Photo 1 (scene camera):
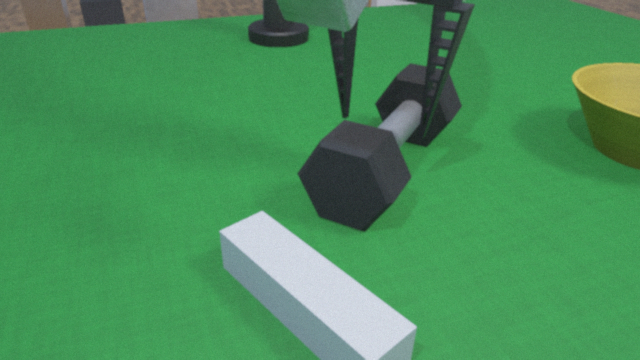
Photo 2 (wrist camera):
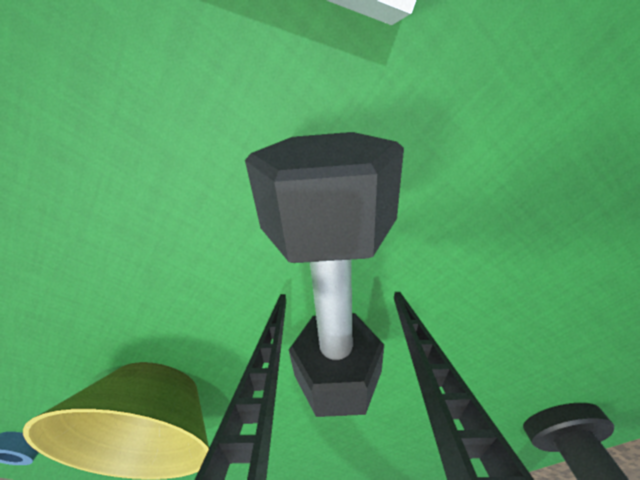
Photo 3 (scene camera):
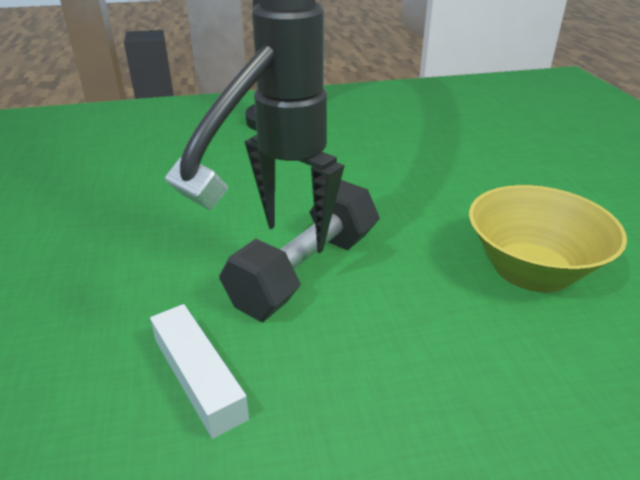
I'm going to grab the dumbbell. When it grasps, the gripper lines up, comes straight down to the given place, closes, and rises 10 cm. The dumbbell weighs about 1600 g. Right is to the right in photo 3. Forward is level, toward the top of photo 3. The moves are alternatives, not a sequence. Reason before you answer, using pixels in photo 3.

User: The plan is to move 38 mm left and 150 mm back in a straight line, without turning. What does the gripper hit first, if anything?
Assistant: Path of the gripper's tip: (295, 239) to (240, 349)
Height above the table: 43 mm to 43 mm
After 40 mm, a finger hits the dumbbell at (256, 243).
Answer: The dumbbell

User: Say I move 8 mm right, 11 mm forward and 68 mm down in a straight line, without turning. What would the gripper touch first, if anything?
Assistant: Path of the gripper's tip: (295, 239) to (304, 284)
Height above the table: 43 mm to -26 mm
After 44 mm, a finger hits the table at (278, 258).
Answer: The table
